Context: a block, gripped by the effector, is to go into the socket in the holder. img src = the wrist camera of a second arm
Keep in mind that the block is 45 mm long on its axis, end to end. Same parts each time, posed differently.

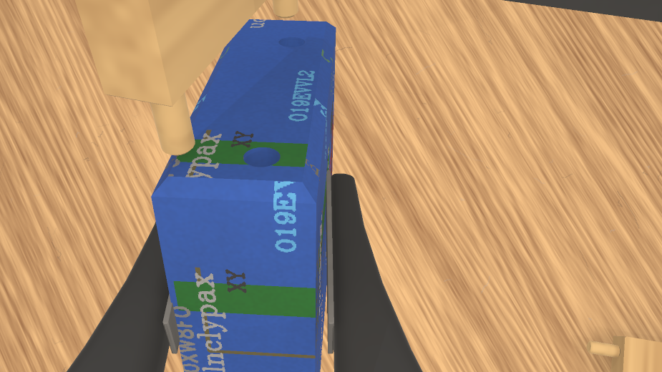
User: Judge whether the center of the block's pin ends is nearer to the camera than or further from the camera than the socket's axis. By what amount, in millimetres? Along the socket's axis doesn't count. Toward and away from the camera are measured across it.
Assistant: further, 1.0 mm
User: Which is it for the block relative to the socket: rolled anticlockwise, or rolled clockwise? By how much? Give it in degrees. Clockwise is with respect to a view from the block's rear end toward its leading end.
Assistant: clockwise, 15.1°
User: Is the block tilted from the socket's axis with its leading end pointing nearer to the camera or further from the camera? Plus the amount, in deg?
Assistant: further, 6.9°
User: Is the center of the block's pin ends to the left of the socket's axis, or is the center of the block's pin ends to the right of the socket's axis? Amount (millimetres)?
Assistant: left, 6.2 mm
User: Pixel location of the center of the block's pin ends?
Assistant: (240, 71)

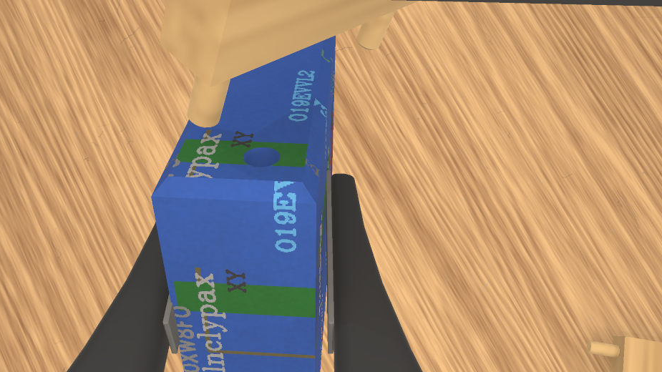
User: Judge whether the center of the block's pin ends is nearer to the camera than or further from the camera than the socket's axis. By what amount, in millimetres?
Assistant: further, 1.5 mm
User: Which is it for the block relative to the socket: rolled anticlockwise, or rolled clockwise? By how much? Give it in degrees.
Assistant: clockwise, 34.7°
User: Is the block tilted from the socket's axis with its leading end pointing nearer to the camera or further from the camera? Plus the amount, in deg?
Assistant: further, 12.0°
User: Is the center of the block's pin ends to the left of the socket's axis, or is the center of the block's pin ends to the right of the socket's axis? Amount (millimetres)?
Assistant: right, 2.8 mm
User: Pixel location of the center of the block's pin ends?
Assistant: (296, 76)

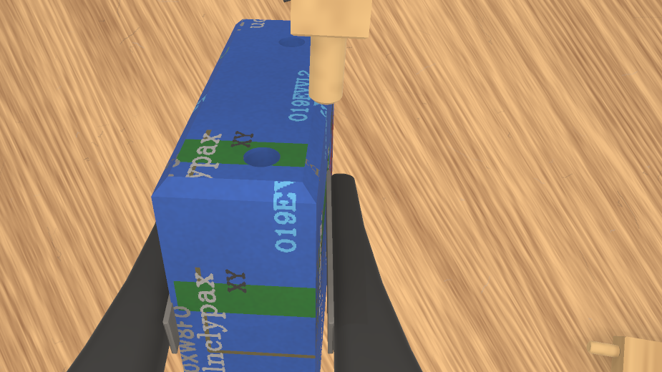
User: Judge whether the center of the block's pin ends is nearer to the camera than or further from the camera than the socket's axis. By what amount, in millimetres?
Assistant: further, 5.1 mm
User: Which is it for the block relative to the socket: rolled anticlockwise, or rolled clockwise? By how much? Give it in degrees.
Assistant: anticlockwise, 2.4°
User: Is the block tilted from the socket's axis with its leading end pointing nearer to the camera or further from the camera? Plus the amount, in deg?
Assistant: further, 2.5°
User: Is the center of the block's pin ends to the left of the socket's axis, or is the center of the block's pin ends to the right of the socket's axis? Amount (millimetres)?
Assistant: right, 8.0 mm
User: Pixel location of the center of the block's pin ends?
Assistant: (326, 36)

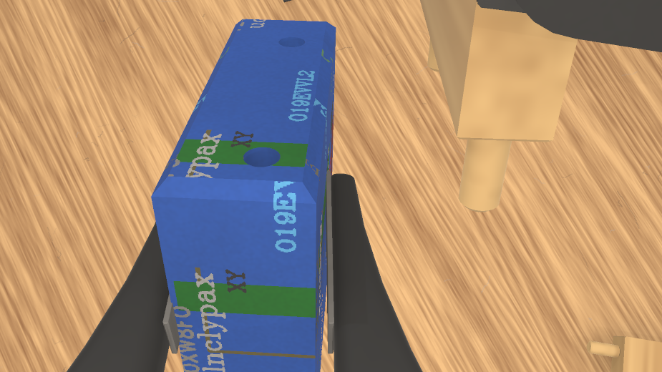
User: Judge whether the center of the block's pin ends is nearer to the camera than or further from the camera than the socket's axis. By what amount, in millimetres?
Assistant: nearer, 11.6 mm
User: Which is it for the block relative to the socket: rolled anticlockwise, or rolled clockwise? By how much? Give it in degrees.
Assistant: 0.0°
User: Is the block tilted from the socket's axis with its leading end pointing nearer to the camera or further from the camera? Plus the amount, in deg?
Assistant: nearer, 2.1°
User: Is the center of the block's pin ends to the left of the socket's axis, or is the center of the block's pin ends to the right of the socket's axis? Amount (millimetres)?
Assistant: right, 27.5 mm
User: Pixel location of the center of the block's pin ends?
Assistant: (455, 122)

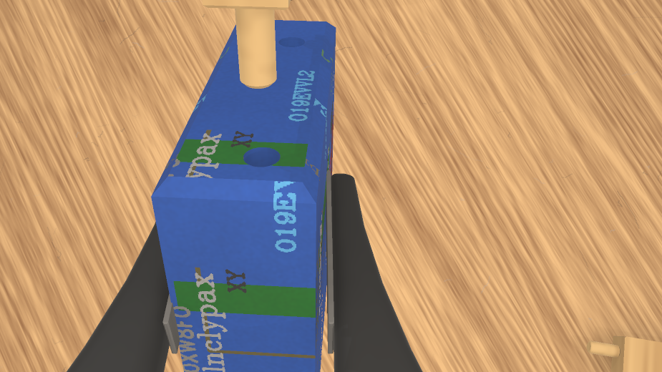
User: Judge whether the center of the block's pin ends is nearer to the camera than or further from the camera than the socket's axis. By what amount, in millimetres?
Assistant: further, 0.1 mm
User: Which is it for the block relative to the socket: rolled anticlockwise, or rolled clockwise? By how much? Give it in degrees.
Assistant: 0.0°
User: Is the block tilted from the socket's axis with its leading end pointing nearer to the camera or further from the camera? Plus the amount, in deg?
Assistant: nearer, 0.1°
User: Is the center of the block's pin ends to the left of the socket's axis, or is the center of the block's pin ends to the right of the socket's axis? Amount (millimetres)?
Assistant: right, 0.1 mm
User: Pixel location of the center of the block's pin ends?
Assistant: (277, 24)
